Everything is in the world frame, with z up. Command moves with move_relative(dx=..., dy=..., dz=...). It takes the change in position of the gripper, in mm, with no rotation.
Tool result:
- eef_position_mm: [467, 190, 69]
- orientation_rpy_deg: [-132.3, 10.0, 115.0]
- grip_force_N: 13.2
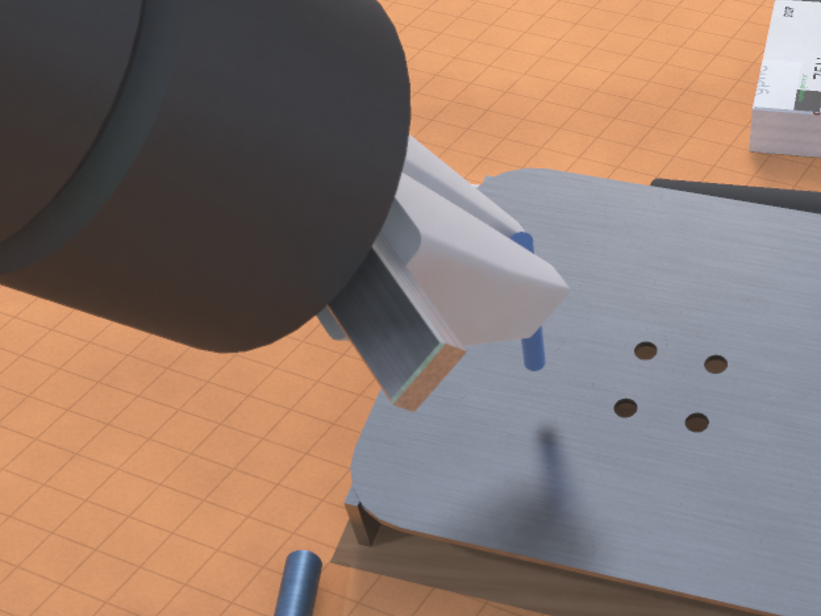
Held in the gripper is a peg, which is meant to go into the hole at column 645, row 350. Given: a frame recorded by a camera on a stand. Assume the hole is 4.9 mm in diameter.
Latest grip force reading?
13.2 N
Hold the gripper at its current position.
move_relative(dx=0, dy=0, dz=0)
